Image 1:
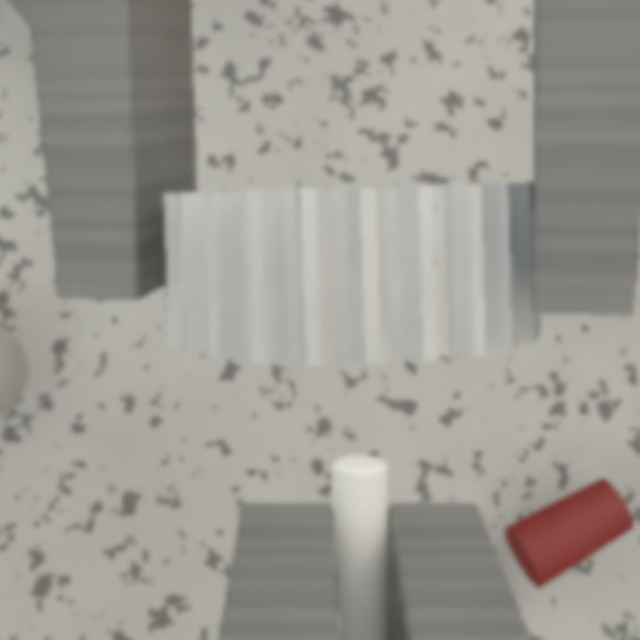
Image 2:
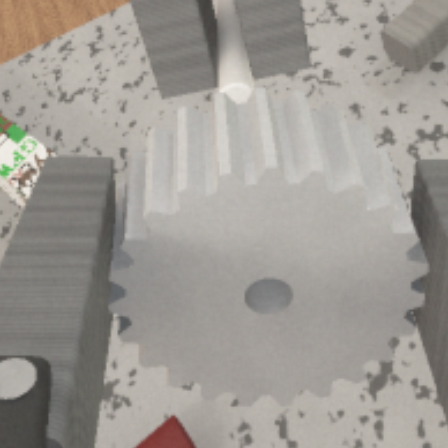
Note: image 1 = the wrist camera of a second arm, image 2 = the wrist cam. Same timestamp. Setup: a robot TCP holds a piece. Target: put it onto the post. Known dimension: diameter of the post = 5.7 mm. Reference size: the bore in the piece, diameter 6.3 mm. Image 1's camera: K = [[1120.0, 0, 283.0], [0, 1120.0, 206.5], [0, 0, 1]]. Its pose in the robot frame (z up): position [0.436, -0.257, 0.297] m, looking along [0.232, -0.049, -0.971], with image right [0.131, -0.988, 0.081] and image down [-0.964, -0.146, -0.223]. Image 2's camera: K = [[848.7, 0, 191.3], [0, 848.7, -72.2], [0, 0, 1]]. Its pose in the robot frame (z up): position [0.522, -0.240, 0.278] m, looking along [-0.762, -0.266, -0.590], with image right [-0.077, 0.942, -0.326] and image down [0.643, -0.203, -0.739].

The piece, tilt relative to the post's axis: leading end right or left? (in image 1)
right
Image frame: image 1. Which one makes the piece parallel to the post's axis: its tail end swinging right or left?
right
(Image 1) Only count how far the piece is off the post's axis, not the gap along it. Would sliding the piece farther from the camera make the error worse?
Yes
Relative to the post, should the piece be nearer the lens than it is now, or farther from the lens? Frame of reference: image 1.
Nearer
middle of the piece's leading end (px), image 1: (352, 335)
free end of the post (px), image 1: (360, 461)
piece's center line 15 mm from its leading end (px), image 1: (348, 202)
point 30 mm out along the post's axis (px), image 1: (361, 171)
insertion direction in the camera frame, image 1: [0.00, 1.00, 0.03]
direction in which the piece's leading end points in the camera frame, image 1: [0.03, 1.00, 0.02]
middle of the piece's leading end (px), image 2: (257, 205)
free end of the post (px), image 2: (236, 99)
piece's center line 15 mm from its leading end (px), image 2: (267, 286)
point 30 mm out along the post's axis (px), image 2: (244, 242)
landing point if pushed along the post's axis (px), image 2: (253, 155)
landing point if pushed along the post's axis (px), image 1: (352, 436)
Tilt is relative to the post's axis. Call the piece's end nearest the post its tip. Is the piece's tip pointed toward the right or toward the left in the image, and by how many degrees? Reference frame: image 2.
Toward the left, 2°
